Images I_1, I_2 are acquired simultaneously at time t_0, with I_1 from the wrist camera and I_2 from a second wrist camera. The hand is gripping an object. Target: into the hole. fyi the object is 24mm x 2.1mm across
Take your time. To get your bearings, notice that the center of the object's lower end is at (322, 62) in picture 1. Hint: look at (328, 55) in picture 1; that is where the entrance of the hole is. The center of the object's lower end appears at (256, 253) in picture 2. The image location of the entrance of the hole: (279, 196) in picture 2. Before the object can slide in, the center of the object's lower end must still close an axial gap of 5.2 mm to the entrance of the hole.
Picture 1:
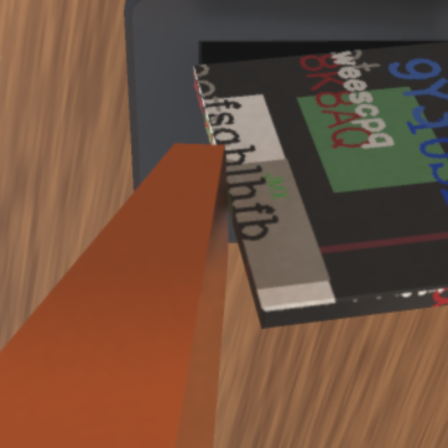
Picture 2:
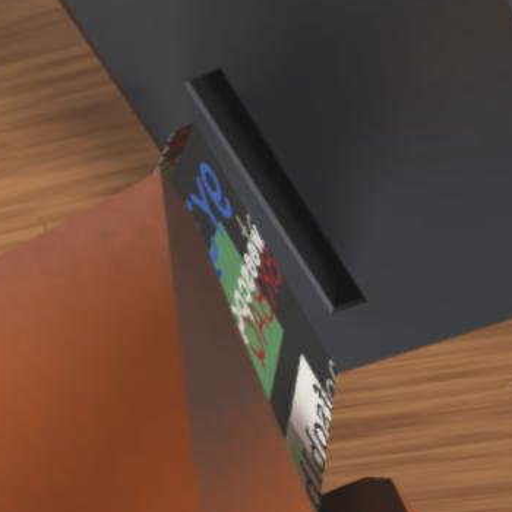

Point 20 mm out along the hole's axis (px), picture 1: (347, 165)
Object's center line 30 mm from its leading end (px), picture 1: (418, 280)
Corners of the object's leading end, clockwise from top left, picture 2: (171, 131), (195, 120), (337, 368), (313, 377)
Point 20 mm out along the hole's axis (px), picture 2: (250, 358)
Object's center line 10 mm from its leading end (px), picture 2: (241, 313)
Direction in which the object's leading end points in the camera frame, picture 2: [0.25, -0.50, 0.83]
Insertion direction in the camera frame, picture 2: [0.23, -0.65, 0.72]
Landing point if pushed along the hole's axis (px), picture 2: (264, 215)
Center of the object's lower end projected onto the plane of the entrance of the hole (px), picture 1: (317, 36)

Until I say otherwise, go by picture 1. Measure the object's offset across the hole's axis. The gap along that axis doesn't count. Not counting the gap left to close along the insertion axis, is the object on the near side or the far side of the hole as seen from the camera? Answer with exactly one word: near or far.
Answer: near

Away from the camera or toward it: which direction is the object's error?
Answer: Toward the camera.

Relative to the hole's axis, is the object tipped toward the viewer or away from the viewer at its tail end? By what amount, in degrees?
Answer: Away, 7 deg

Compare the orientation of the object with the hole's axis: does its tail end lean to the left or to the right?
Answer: Right

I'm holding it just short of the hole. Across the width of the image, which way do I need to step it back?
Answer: To the right.

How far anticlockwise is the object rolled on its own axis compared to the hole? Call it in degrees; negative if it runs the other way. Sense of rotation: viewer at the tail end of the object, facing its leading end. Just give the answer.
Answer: 0

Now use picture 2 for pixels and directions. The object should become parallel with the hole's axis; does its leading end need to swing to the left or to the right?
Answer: Left

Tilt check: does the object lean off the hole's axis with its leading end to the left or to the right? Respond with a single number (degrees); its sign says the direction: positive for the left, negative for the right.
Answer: -2
